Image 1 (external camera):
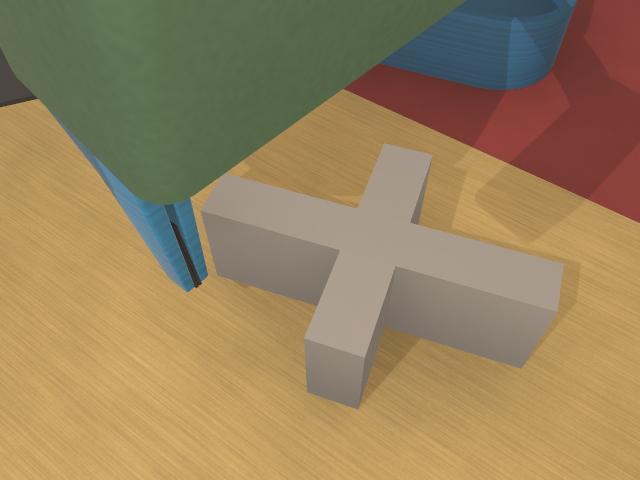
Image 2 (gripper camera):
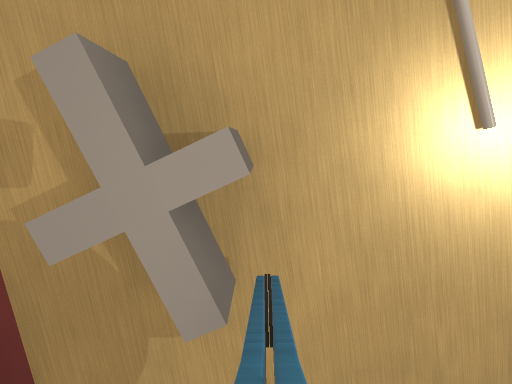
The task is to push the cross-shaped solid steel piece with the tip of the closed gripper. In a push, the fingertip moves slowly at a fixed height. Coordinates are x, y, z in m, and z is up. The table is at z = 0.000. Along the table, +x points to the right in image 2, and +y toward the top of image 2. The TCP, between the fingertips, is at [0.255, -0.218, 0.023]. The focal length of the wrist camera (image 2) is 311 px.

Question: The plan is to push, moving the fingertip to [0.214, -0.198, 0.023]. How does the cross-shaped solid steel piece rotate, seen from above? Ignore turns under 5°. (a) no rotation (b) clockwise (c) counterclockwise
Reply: b
